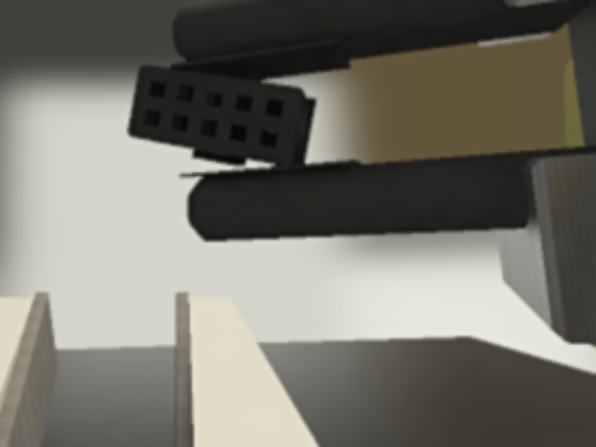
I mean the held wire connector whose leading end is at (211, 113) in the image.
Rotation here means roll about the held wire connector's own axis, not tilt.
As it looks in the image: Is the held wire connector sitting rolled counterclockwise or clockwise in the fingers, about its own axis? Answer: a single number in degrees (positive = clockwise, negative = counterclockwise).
+15.5
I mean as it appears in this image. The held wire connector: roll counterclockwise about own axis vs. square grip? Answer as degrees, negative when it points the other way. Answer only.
-15.5
